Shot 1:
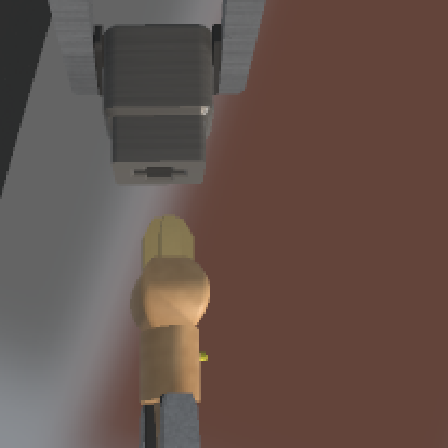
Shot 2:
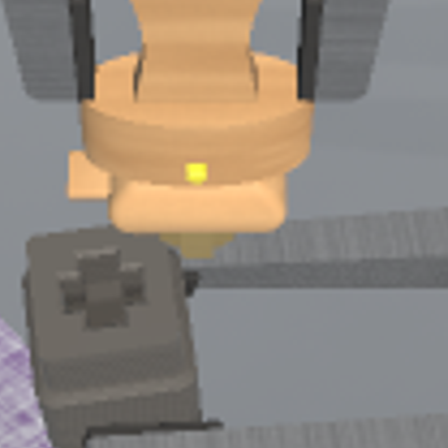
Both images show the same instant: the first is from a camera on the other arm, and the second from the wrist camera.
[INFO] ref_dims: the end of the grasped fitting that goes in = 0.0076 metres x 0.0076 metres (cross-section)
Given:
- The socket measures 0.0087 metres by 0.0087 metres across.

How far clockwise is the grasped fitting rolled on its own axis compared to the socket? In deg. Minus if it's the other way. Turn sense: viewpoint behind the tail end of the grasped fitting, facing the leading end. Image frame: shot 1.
8

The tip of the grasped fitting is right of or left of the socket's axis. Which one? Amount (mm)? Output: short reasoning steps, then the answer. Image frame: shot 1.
Leading end at (167, 219), socket at (159, 173)
Gap along the axis ≈ 10.1 mm
Pushed straight in, it lands at (166, 156)
Its miss has a component of 7.6 px right
Scale that way ≈ 6.09 px/mm
Offset = 7.6 / 6.09 = 1.2 mm
So: Right, 1.2 mm

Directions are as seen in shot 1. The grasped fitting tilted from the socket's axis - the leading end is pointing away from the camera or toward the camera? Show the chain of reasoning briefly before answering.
If it were straight, the grasped fitting would be seen about 78° from end-on
It's seen about 76° from end-on
Its tail end leans 78 - 76 = 2° toward the camera, so its leading end points away from the camera
So: Away

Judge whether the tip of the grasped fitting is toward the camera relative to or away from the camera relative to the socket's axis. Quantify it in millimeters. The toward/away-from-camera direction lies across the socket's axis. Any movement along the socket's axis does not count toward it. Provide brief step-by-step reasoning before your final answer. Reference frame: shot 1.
Shot 1: leading end at (167, 219), socket at (159, 173)
Shot 2: leading end at (197, 239), socket at (101, 288)
Let g be the gap along the axis, d the offset away from shot 1's camera, and s the offset to the right in shot 1
s ≈ 1.3 mm
In shot 1 it looks 7.1 mm out along the axis: 0.97 g + 0.25 d = 7.1
In shot 2 it looks 10.7 mm across the axis (right is positive): -1.0 d - 0.05 s = 10.7
Solving: g = 10.1 mm, d = -10.8 mm
So: Toward, 10.8 mm
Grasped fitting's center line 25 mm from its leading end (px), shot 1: (169, 379)
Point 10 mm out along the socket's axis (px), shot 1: (159, 231)
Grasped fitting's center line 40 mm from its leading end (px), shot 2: (196, 10)
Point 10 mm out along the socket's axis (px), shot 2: (93, 244)
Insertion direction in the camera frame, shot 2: [0.00, 0.45, 0.89]
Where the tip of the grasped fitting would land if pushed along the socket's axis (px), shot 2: (201, 284)
